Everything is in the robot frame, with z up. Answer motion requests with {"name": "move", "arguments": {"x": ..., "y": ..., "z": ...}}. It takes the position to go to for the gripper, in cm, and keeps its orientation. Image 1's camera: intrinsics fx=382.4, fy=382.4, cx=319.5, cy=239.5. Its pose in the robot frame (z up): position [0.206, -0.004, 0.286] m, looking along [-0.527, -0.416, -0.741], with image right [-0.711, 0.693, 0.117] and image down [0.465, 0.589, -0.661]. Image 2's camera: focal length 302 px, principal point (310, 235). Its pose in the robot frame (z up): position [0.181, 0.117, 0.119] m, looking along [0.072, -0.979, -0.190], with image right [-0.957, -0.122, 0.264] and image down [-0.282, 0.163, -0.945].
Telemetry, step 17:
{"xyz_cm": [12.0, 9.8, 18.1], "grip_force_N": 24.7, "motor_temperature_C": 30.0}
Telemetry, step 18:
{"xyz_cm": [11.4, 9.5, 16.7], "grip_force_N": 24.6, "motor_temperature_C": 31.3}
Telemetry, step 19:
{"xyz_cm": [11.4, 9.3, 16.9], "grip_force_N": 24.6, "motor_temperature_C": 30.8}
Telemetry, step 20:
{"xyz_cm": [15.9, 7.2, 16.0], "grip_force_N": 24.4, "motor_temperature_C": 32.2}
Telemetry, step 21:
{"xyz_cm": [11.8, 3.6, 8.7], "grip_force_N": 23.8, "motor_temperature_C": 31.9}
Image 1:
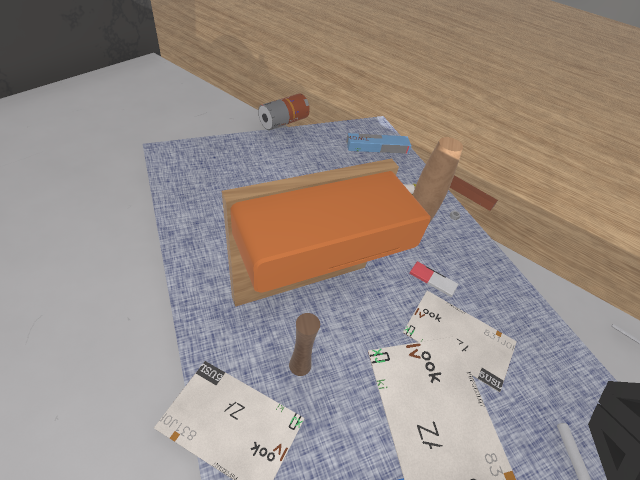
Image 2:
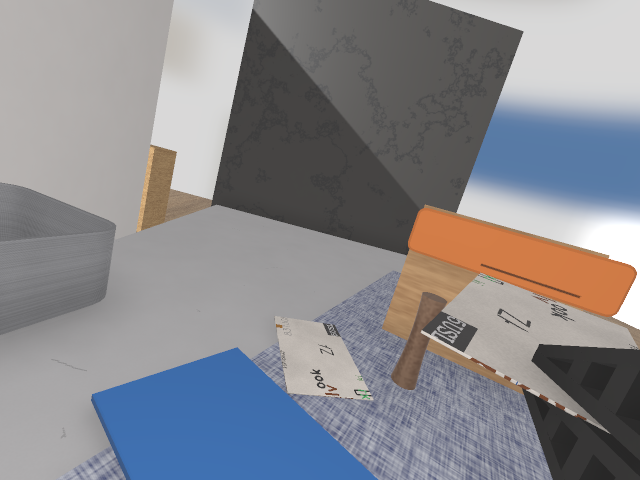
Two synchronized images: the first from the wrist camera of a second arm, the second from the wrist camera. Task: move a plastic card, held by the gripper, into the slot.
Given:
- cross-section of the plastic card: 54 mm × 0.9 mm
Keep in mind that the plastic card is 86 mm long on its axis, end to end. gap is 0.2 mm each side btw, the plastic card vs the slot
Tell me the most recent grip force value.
23.8 N
